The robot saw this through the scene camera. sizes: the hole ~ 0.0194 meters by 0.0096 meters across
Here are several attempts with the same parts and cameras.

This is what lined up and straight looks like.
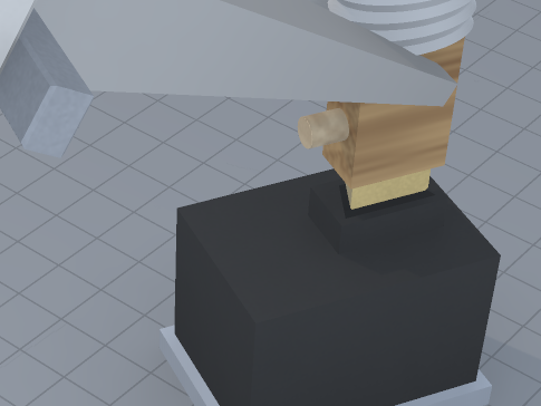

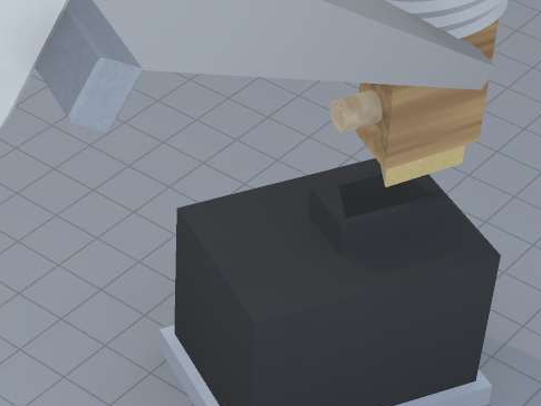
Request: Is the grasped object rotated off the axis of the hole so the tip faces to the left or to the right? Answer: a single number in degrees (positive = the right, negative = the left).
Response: 1
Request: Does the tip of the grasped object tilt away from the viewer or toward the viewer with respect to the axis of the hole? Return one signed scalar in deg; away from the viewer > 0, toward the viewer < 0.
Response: 6
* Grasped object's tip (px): [413, 163]
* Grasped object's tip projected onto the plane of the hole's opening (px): [410, 186]
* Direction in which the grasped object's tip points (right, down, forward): [0.03, 0.67, 0.74]

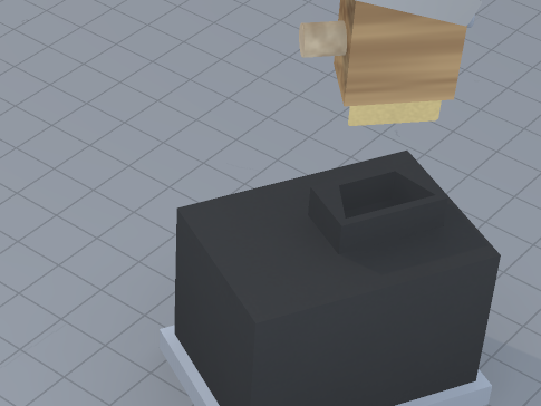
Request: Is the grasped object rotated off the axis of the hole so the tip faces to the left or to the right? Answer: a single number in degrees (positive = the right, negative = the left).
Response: -1
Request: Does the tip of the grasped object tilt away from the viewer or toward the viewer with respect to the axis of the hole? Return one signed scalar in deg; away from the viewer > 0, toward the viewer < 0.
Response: 7
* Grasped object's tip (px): [389, 109]
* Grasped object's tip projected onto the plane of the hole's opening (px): [378, 193]
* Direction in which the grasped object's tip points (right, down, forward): [0.00, 0.64, 0.77]
